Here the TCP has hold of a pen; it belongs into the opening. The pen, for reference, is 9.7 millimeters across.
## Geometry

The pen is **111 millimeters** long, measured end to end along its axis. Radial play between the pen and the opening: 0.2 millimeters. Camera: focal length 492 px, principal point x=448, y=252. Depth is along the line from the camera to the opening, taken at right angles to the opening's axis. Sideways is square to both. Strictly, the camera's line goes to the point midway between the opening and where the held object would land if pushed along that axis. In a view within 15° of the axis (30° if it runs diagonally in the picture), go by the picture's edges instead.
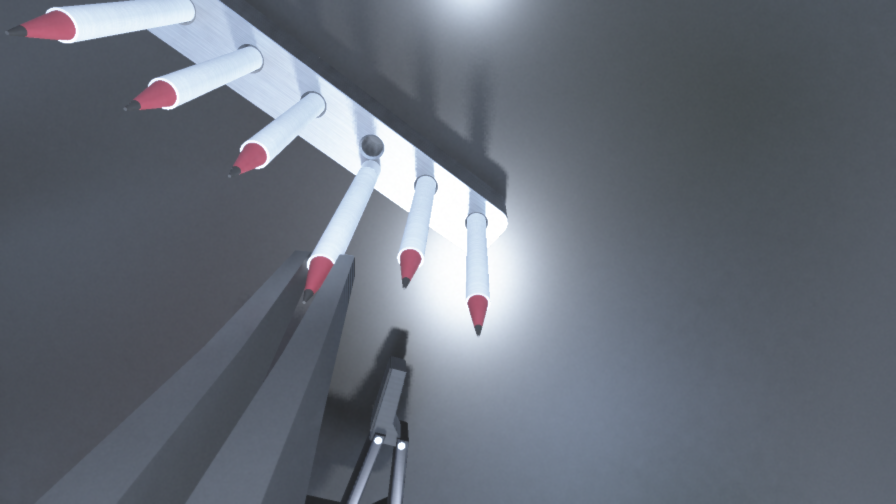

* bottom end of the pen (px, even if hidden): x=371, y=169
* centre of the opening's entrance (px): x=371, y=147
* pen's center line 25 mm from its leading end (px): x=361, y=188
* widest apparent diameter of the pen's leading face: 16 px
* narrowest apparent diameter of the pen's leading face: 14 px
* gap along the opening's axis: 0.2 mm
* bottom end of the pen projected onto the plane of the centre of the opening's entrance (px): x=371, y=168
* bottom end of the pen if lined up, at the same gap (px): x=371, y=147
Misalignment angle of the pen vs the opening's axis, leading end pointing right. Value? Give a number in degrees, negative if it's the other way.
0.0
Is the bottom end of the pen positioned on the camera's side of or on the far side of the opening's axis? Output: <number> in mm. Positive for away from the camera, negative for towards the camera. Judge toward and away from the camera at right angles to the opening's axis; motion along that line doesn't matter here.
9.9
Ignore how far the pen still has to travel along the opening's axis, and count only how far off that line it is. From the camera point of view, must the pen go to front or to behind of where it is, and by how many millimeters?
To front, 9.9 mm
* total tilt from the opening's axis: 0.0 degrees
